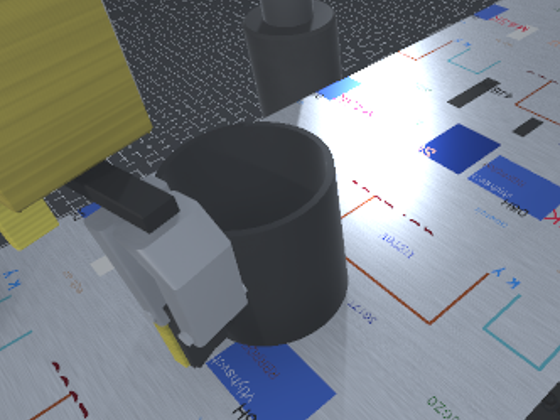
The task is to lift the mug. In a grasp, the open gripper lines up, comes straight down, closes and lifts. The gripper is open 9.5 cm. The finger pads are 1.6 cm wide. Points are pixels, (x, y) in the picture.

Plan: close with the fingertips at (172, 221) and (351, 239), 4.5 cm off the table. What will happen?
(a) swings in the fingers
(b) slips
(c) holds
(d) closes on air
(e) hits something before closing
c
